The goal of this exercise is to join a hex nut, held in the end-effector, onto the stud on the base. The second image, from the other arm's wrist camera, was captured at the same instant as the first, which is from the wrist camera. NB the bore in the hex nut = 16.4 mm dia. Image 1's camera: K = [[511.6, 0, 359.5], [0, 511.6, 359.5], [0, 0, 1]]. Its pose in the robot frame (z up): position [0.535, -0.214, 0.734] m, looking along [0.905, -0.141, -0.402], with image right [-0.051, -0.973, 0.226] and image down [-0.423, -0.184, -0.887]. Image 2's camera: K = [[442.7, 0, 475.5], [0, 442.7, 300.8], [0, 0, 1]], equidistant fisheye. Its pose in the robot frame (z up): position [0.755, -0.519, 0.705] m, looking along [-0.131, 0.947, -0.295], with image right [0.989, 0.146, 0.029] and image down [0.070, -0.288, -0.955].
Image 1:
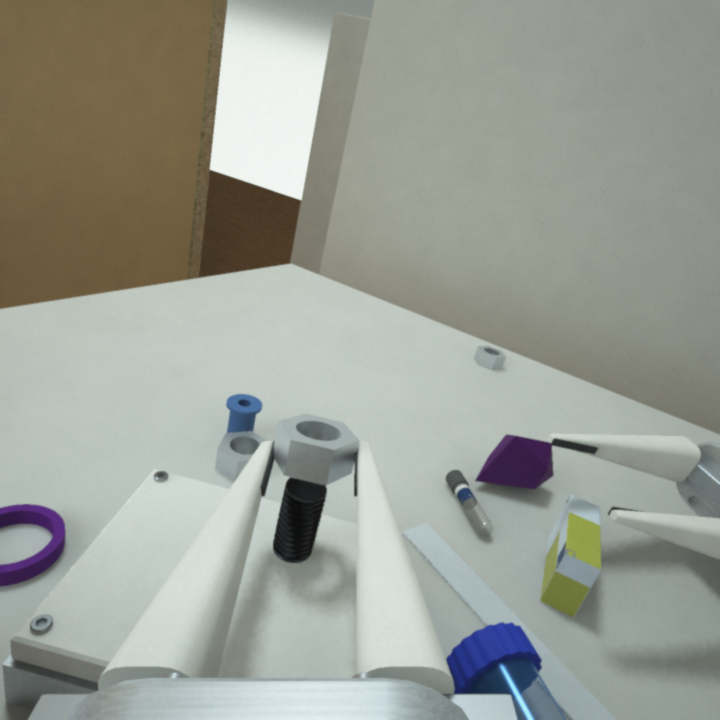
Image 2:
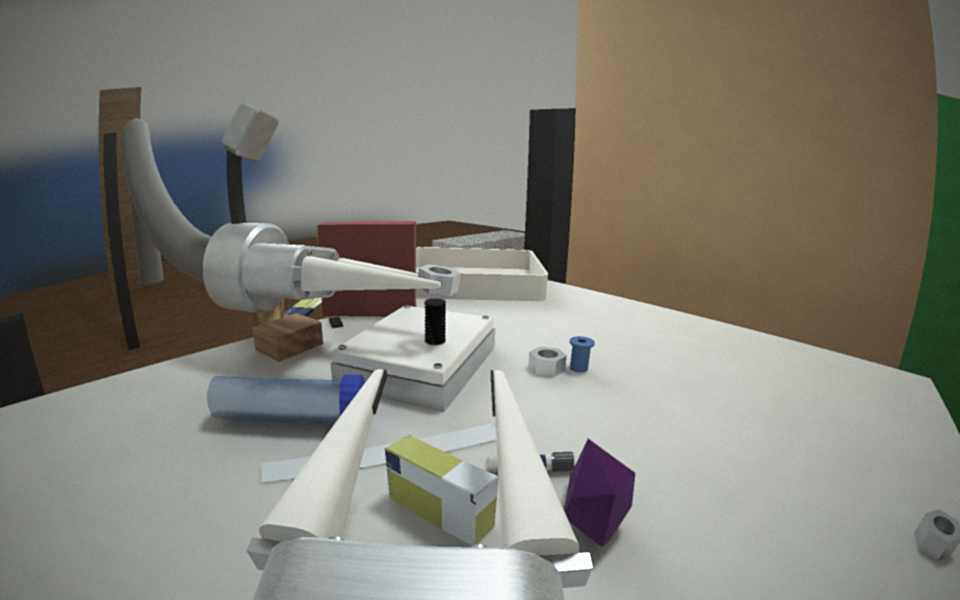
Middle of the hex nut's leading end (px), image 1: (311, 464)
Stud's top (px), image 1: (306, 486)
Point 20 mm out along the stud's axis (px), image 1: (317, 441)
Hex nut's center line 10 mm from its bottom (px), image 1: (316, 439)
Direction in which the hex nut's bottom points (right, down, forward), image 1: [-0.21, 0.95, 0.25]
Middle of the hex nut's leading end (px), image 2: (437, 289)
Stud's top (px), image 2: (435, 301)
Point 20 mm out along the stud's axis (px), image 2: (435, 273)
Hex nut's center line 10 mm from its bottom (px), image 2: (439, 275)
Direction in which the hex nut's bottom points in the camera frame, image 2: [-0.19, 0.93, 0.31]
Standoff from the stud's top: 8.9 mm
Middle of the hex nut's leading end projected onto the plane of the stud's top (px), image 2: (437, 301)
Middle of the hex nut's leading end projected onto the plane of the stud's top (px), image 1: (307, 484)

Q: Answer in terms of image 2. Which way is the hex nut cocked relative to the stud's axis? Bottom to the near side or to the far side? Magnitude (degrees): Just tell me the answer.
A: 2° to the far side

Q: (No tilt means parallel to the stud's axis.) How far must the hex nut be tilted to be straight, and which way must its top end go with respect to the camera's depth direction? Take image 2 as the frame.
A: 2 degrees, top end away from the camera

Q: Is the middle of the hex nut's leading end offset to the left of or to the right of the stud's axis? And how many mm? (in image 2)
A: 1.3 mm right

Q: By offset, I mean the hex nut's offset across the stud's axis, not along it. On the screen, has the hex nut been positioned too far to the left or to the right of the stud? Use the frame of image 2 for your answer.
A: It has been positioned too far to the right.

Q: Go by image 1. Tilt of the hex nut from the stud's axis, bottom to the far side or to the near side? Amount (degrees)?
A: 9° to the near side

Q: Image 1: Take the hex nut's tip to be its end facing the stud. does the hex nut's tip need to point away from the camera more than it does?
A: yes
